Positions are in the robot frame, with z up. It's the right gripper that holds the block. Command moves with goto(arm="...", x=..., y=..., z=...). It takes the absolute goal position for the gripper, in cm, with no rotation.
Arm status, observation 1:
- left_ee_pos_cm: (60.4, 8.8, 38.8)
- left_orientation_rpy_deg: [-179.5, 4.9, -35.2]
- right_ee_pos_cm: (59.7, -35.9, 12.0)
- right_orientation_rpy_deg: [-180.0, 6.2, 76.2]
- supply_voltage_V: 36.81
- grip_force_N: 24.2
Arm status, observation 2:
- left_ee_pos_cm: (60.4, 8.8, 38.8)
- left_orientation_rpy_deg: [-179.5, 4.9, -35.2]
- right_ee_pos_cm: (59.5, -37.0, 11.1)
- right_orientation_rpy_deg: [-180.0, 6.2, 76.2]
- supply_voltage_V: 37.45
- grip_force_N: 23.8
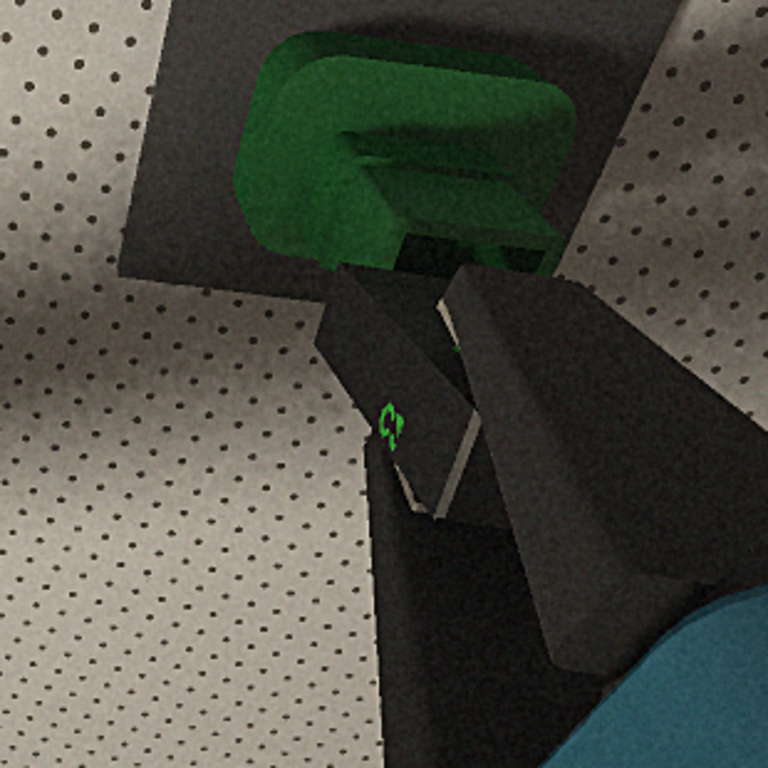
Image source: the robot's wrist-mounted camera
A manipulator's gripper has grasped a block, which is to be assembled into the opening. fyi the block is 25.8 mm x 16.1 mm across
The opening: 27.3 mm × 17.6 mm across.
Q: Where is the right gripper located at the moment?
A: (59.5, -37.0, 11.1)
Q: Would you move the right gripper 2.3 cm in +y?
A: goto(arm="right", x=59.5, y=-34.7, z=11.1)
